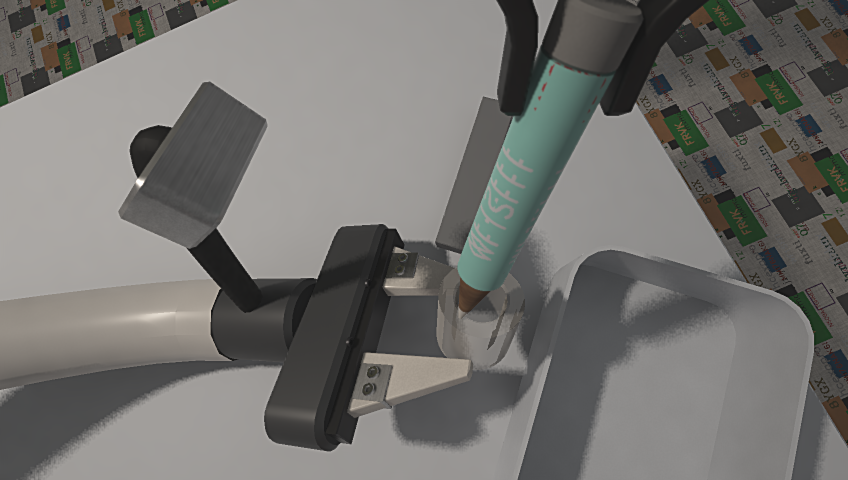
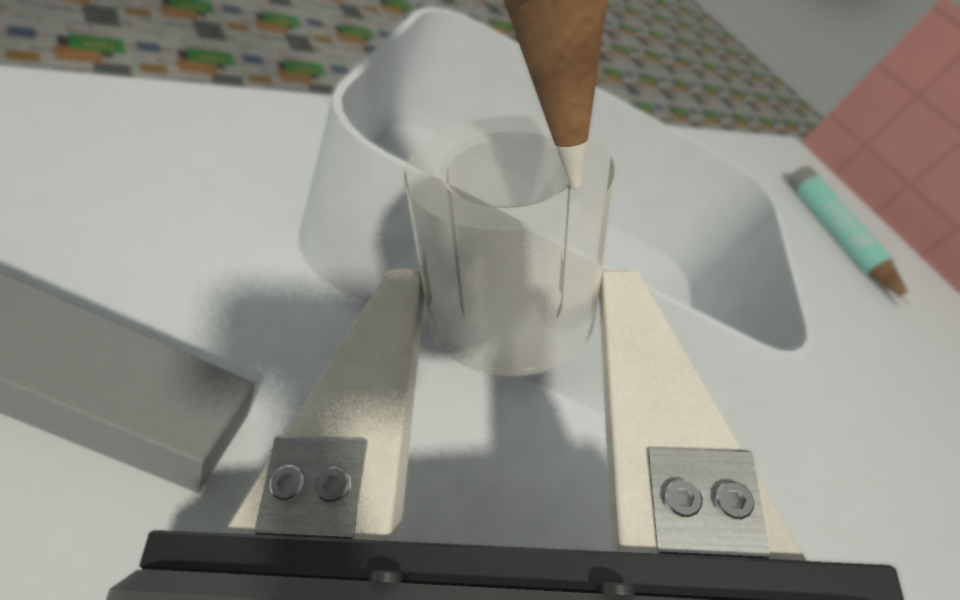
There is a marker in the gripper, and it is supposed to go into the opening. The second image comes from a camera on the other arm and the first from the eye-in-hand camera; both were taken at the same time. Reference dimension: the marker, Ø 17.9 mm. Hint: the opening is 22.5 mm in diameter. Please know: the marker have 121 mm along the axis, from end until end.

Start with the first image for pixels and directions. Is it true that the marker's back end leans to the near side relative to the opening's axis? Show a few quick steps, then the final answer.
Leading end at (460, 317)
50 mm back along its center line: (497, 234)
If it were straight, that would be at (471, 245)
The difference has a component of 18.3 px to the far side
At about 2.42 px/mm, that's 18.3 / 2.42 = 7.6 mm
Its back end leans asin(7.6 / 50) = 9° that way, so its leading end points to the near side
So: No

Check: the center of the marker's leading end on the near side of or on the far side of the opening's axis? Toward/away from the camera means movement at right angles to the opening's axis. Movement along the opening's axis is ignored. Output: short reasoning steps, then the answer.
The first image: leading end at (460, 317), opening at (481, 297)
The second image: leading end at (575, 185), opening at (508, 165)
Let g be the gap along the axis, d the offset away from the first image's camera, and s the offset to the right in the first image
s ≈ -7.2 mm
In the first image it looks -10.0 mm out along the axis: 0.5 g + 0.86 d + 0.03 s = -10.0
In the second image it looks -3.5 mm out along the axis: 0.85 g + 0.05 d + 0.52 s = -3.5
Solving: g = 1.0 mm, d = -12.0 mm
So: Near side

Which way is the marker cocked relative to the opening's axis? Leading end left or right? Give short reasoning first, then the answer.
Leading end at (460, 317)
50 mm back along its center line: (497, 234)
If it were straight, that would be at (471, 245)
The difference has a component of 23.9 px right
At about 3.1 px/mm, that's 23.9 / 3.1 = 7.7 mm
Its back end leans asin(7.7 / 50) = 9° that way, so its leading end points left
So: Left

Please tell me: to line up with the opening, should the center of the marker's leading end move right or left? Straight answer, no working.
Right

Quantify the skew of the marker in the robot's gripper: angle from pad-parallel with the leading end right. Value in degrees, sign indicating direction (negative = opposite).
-11

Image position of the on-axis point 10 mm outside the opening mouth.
(484, 285)

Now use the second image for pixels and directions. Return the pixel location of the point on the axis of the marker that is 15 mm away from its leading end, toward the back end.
(566, 93)

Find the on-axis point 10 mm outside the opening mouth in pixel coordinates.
(506, 112)

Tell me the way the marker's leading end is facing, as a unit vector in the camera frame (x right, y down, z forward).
[0.19, 0.81, 0.56]

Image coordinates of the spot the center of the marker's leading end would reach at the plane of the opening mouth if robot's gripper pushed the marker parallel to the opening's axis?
(575, 189)

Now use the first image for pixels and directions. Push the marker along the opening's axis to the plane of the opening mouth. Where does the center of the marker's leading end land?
(460, 318)

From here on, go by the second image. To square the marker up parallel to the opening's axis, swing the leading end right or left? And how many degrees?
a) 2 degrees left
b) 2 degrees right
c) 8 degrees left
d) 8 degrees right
c

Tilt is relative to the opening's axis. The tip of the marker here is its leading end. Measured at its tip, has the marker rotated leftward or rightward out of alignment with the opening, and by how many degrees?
Rightward, 8°
